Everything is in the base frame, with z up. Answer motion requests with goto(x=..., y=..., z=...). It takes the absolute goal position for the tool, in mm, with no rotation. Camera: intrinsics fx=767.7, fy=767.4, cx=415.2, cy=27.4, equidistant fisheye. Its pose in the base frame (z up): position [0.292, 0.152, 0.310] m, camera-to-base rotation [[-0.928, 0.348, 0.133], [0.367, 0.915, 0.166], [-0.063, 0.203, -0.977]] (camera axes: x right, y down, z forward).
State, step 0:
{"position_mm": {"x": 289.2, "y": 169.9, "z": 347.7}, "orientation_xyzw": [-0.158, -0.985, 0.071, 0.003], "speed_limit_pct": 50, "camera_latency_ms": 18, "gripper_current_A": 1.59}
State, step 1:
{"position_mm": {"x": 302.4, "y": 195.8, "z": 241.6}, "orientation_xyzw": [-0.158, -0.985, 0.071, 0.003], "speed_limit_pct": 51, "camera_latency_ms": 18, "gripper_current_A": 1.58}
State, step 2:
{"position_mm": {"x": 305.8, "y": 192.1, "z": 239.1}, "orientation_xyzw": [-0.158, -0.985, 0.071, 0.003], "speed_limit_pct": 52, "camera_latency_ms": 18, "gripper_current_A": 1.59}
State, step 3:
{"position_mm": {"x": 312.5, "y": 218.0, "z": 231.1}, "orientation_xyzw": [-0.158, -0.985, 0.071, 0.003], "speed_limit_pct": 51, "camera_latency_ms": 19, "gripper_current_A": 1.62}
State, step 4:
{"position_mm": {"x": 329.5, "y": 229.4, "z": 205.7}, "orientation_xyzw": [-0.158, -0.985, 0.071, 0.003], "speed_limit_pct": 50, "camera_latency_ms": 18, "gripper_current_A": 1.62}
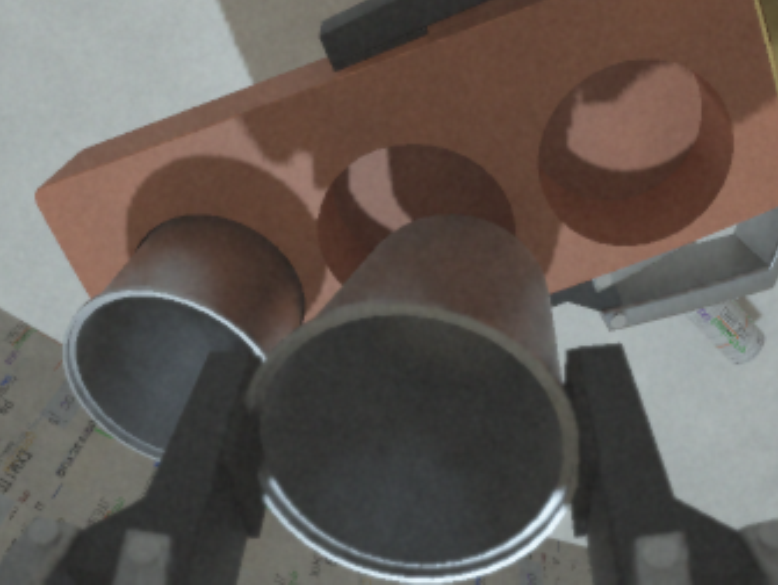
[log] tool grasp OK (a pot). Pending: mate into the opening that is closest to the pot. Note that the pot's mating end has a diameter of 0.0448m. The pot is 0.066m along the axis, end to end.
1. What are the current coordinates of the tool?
{"x": 329.5, "y": 229.4, "z": 205.7}
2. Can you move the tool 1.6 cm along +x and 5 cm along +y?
goto(x=345.5, y=279.4, z=205.7)
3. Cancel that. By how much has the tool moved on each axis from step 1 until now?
{"x": 27.1, "y": 33.6, "z": -35.9}
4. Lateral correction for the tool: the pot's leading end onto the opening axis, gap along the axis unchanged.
goto(x=334.3, y=216.7, z=206.2)
